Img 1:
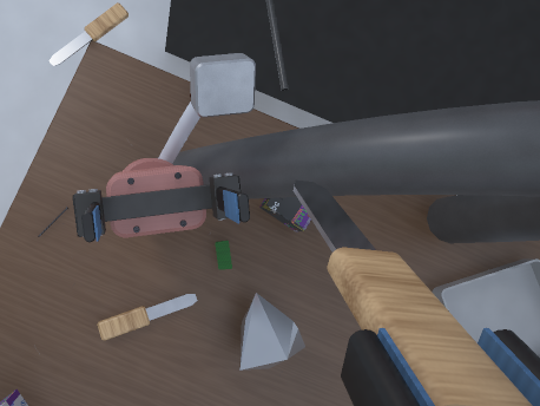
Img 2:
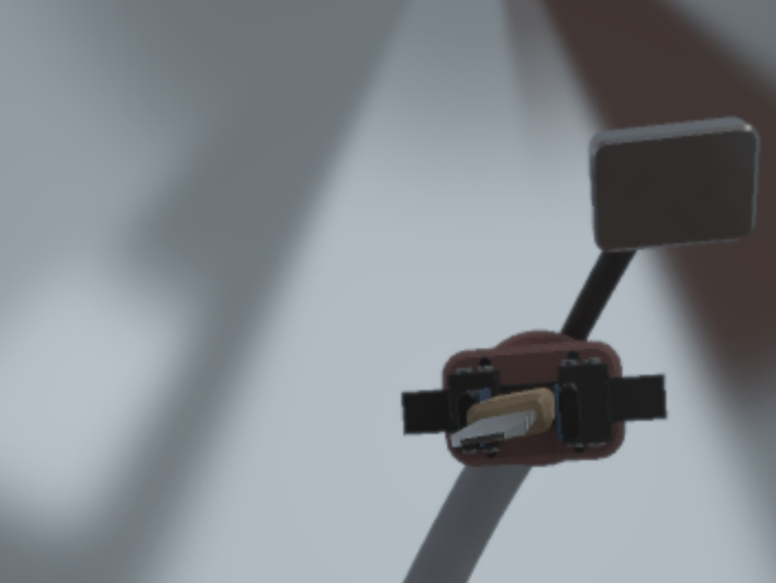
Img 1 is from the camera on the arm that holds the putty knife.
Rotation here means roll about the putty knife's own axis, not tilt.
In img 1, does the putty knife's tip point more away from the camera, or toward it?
away

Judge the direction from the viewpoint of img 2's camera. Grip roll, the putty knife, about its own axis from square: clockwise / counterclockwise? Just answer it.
counterclockwise

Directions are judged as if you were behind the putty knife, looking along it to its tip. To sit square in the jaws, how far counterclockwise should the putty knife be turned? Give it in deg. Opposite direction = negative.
7
